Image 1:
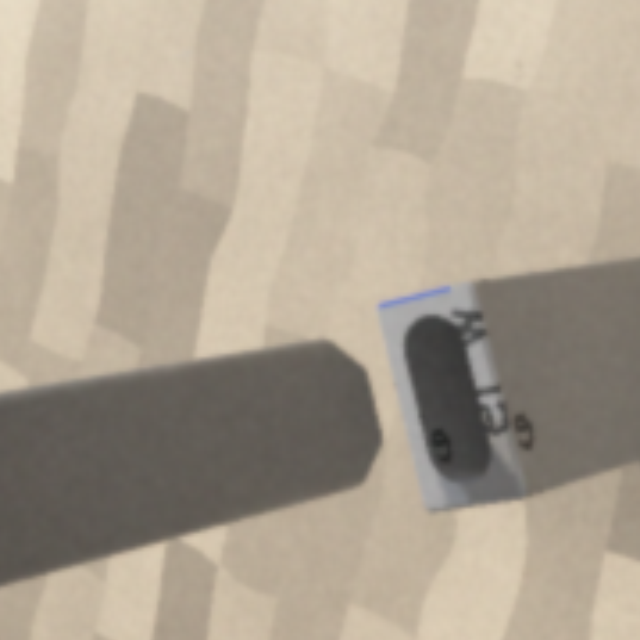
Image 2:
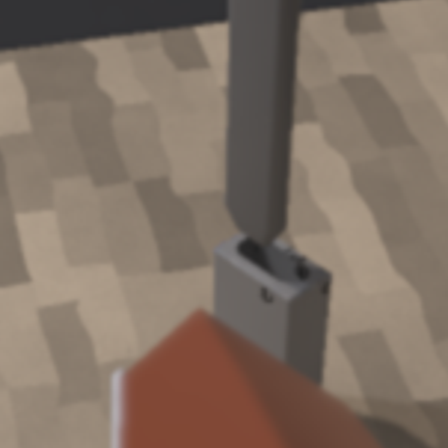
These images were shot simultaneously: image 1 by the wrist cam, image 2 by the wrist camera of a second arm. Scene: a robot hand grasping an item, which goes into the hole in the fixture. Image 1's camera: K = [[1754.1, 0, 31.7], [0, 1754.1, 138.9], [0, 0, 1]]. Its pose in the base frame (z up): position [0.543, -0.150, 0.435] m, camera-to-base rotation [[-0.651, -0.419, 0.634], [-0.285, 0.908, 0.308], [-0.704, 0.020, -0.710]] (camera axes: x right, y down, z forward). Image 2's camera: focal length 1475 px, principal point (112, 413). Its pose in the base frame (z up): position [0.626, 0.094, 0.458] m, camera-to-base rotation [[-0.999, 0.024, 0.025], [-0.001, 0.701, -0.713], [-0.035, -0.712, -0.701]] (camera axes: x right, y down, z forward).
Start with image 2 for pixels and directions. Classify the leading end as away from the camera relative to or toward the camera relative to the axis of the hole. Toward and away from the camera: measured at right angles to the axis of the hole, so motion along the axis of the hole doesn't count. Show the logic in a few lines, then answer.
Image 2: leading end at (254, 234), hole at (272, 259)
Image 1: leading end at (363, 407), hole at (446, 398)
Let g be the gap along the axis, d the offset away from image 2's camera, and s the offset to the right in image 2
s ≈ -3.1 mm
In image 2 it looks 3.9 mm out along the axis: 0.78 g + 0.62 d + 0.01 s = 3.9
In image 1 it looks 6.7 mm out along the axis: 0.54 g - 0.62 d - 0.57 s = 6.7
Solving: g = 6.7 mm, d = -2.1 mm
So: Toward
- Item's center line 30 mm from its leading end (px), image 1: (120, 460)
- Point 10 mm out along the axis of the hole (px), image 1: (379, 414)
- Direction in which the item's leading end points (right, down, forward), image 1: [0.70, -0.02, 0.71]
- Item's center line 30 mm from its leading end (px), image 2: (261, 69)
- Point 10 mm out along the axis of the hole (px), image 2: (275, 210)
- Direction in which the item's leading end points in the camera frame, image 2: [0.03, 0.71, 0.70]
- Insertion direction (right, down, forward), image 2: [0.03, 0.71, 0.70]
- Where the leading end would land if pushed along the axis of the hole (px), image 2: (253, 267)
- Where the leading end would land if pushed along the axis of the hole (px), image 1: (408, 397)
